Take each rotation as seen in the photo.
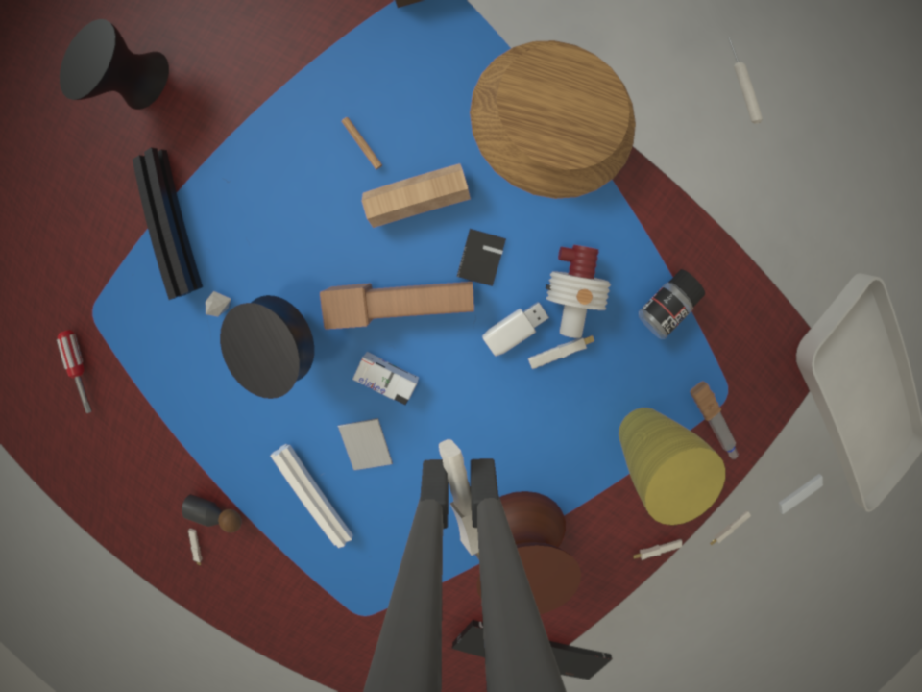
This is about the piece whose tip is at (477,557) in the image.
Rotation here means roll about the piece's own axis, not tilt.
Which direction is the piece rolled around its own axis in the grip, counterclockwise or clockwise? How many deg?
counterclockwise, 26°

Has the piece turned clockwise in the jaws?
no

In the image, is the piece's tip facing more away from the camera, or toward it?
away
